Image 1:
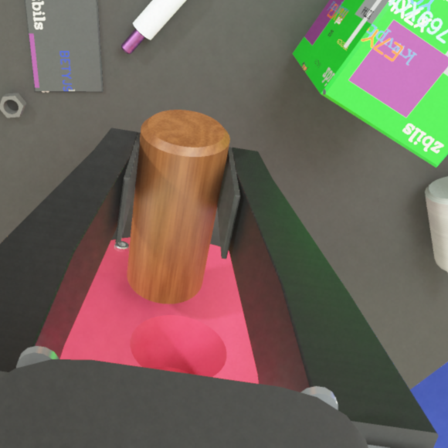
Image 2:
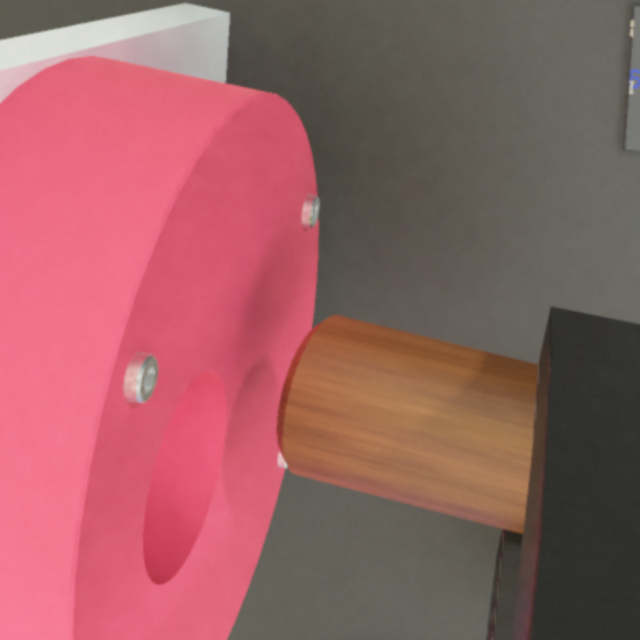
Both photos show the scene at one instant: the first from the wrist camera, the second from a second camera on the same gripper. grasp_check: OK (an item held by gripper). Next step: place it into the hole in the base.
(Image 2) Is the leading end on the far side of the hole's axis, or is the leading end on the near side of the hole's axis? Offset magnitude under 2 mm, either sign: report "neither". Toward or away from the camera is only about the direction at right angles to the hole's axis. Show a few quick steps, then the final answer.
Image 2: leading end at (308, 392), hole at (188, 475)
Image 1: leading end at (164, 280), hole at (178, 346)
Let g be the gap along the axis, d the offset away from image 2's camera, and s the offset downward in image 2
s ≈ -17.0 mm
In image 2 it looks 15.4 mm out along the axis: 0.96 g + 0.28 d + 0.01 s = 15.4
In image 1 it looks -9.8 mm across the axis (right is positive): 0.43 d + 0.9 s = -9.8
Solving: g = 12.5 mm, d = 12.8 mm
So: Far side

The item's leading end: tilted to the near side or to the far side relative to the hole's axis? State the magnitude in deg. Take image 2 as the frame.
8° to the far side

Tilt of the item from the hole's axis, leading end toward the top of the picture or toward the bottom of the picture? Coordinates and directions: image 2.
Up
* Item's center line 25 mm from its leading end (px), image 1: (172, 226)
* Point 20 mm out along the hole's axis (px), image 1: (187, 299)
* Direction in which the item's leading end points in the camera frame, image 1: [-0.13, 0.84, 0.53]
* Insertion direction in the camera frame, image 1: [-0.16, 0.91, 0.39]
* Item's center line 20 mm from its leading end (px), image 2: (419, 420)
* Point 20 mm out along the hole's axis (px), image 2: (316, 500)
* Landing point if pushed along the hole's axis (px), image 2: (235, 377)
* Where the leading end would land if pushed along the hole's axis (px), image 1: (159, 307)

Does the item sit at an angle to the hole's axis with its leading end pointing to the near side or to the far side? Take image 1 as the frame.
Far side

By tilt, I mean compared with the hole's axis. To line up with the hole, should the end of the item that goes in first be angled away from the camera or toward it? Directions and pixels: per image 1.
toward
